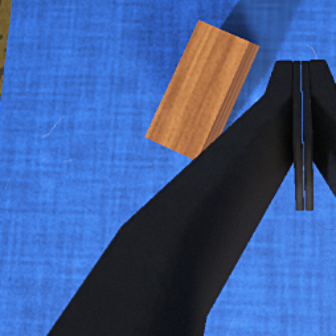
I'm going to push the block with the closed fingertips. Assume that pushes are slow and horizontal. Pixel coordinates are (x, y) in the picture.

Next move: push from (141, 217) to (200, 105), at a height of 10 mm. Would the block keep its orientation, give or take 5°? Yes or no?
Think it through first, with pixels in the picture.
In the picture, it goes mostly up.
The center of mass is at (209, 85).
The push's line passes through the center of mass.
Pushing up, through the center of mass, slides it with almost no turn.
Answer: Yes
